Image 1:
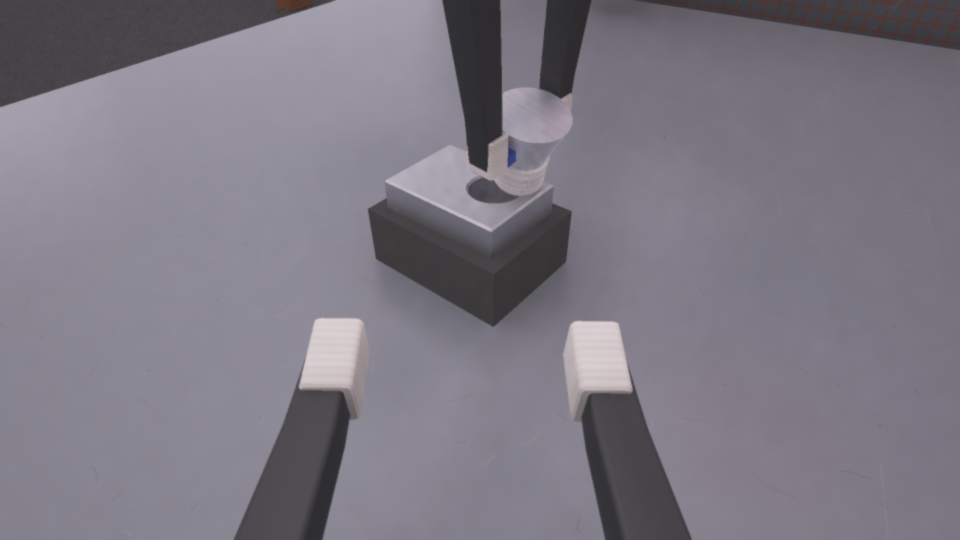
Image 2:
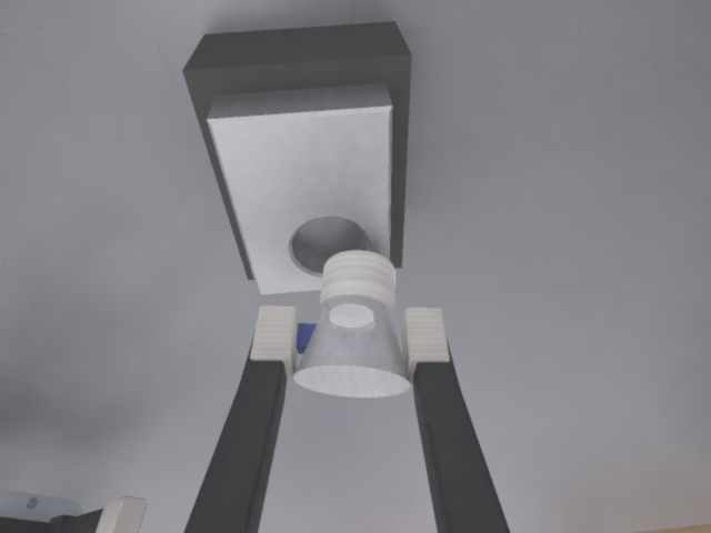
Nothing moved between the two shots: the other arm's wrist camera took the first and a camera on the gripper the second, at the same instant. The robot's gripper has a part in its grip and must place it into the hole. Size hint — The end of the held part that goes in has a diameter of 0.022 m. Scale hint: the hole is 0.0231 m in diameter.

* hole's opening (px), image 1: (494, 187)
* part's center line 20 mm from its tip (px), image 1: (525, 143)
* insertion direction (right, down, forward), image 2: [-0.07, -0.69, 0.72]
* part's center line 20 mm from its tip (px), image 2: (355, 329)
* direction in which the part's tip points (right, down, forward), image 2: [0.07, -0.86, 0.50]
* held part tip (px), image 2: (359, 268)
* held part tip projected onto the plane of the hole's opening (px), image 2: (359, 261)
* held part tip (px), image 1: (517, 177)
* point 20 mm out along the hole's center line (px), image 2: (332, 298)
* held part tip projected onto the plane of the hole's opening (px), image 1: (517, 184)
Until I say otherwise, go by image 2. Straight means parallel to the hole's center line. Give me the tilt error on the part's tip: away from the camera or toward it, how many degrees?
Toward the camera, 16°
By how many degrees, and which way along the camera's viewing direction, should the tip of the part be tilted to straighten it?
16° away from the camera
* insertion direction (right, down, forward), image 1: [0.02, 0.77, 0.64]
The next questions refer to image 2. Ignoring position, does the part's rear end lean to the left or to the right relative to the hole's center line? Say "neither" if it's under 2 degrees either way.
left
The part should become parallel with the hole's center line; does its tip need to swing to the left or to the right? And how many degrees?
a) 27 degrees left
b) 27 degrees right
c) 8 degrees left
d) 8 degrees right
c
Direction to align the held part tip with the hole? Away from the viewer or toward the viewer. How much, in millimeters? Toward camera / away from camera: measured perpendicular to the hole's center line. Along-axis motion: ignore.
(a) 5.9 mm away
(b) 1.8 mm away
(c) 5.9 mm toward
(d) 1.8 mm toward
c
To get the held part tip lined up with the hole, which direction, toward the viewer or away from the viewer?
toward
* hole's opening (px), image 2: (329, 249)
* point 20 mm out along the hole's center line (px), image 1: (494, 146)
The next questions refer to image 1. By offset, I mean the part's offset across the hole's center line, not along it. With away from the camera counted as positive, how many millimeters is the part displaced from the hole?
3.4 mm
